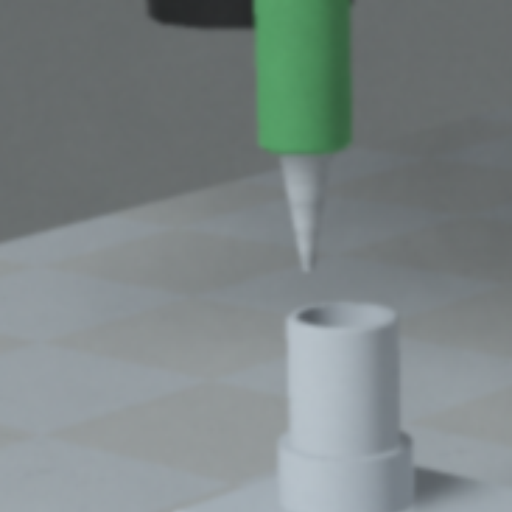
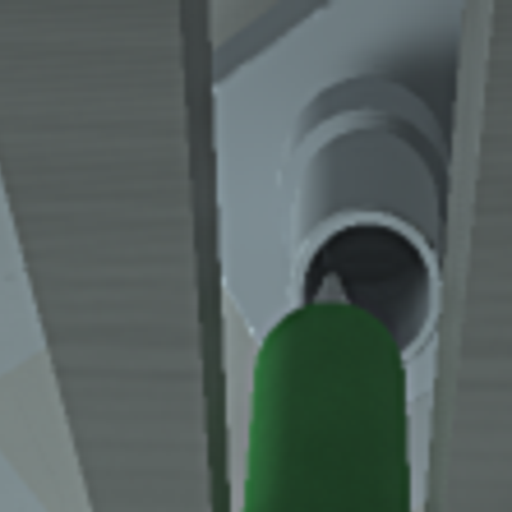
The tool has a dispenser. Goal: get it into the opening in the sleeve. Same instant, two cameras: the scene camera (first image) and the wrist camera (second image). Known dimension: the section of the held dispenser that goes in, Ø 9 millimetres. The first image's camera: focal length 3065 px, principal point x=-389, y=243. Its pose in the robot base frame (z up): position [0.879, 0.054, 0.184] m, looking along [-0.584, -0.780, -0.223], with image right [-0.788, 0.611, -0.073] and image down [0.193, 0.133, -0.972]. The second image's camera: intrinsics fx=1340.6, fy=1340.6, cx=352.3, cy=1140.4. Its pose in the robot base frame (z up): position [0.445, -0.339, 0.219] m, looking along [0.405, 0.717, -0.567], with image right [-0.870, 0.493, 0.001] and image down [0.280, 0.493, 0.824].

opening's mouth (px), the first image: x=342, y=315
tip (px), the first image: x=308, y=269
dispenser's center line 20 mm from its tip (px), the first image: x=306, y=154
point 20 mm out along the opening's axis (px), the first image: x=340, y=200
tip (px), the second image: x=331, y=283
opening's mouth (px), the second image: x=367, y=296
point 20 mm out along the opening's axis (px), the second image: x=368, y=381
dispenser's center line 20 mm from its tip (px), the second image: x=330, y=372
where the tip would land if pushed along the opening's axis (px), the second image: x=331, y=253
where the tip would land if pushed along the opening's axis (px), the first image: x=309, y=312
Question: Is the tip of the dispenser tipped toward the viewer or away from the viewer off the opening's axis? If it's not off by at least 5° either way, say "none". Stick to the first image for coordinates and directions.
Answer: none
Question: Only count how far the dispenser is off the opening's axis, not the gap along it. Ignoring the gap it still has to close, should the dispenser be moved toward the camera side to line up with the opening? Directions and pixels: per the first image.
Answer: Yes
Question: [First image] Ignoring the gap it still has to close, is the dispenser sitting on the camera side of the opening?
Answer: No
